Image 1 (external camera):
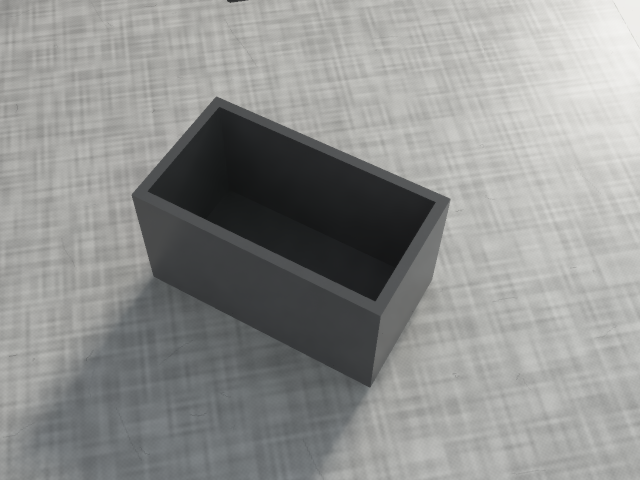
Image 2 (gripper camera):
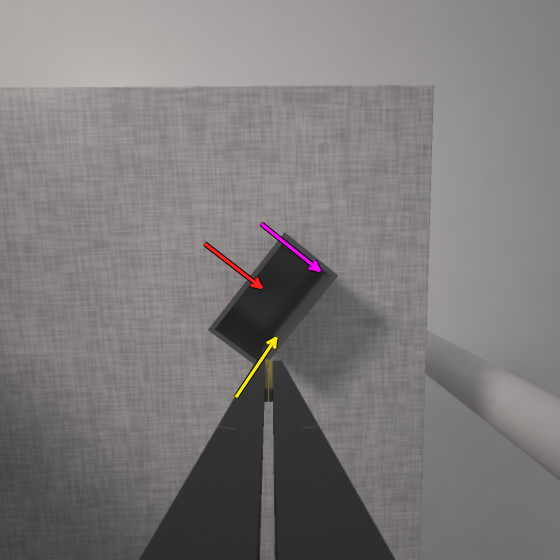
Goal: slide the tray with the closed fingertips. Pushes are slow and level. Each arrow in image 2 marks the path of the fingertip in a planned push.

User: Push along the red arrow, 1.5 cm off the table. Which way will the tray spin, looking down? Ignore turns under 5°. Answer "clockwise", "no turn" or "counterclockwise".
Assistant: no turn
